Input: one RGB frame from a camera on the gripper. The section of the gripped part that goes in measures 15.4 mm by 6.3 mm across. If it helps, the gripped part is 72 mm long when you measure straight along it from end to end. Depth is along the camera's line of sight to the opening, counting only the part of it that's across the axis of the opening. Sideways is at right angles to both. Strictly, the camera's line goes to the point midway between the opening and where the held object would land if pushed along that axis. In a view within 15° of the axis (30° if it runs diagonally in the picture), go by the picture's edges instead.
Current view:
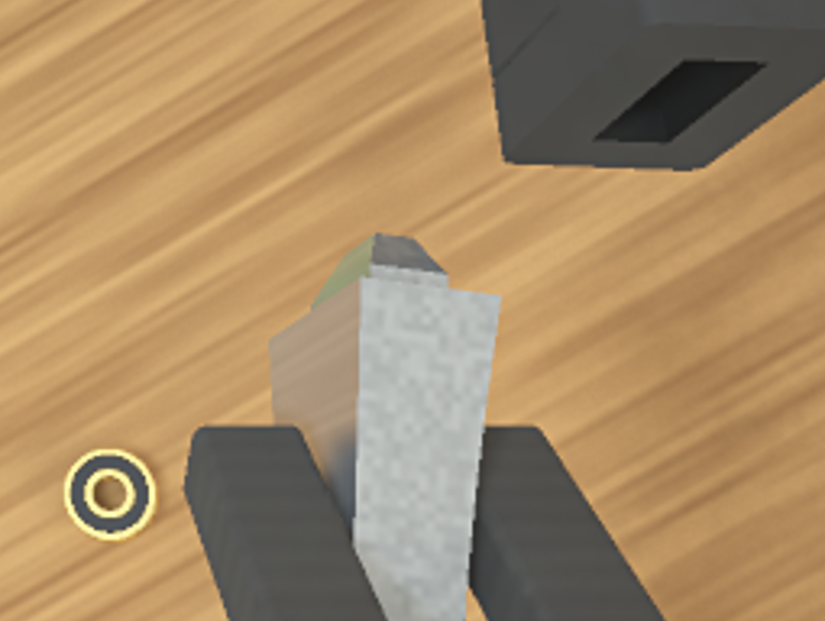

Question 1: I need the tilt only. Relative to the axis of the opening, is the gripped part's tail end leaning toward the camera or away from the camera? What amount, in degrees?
away, 3°
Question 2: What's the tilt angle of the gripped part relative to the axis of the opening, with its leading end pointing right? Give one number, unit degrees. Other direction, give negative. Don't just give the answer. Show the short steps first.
Leading end at (377, 247)
20 mm back along its center line: (369, 475)
If it were straight, that would be at (402, 473)
The difference has a component of 34.0 px left
At about 12.73 px/mm, that's 34.0 / 12.73 = 2.7 mm
Its tail end leans asin(2.7 / 20) = 8° that way, so its leading end points right
Final answer: +8
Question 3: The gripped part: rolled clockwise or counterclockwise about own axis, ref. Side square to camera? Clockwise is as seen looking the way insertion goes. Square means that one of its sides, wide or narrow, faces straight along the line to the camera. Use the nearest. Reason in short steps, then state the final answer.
Across its leading end, its midline runs from (359, 244) to (396, 249)
Square to the camera, that would run from (358, 246) to (397, 247)
So it's rolled about 19° clockwise
Final answer: clockwise
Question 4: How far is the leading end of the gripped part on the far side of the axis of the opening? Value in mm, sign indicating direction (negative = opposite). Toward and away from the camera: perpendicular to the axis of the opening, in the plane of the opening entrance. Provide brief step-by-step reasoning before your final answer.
Leading end at (377, 247), opening at (675, 103)
Gap along the axis ≈ 9.5 mm
Pushed straight in, it lands at (367, 148)
Its miss has a component of 3.6 px away from the camera
Scale that way ≈ 4.56 px/mm
Offset = 3.6 / 4.56 = 0.8 mm
Final answer: +0.8
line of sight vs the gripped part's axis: 74°
